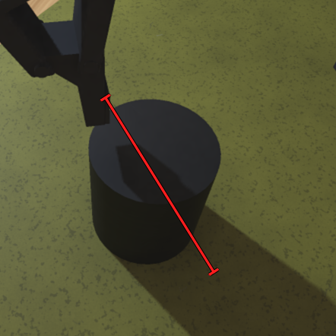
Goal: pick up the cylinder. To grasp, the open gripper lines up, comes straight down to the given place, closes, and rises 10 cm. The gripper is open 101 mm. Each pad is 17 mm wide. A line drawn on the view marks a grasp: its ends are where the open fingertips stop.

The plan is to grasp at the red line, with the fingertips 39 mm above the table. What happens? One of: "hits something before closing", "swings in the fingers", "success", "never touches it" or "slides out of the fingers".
success
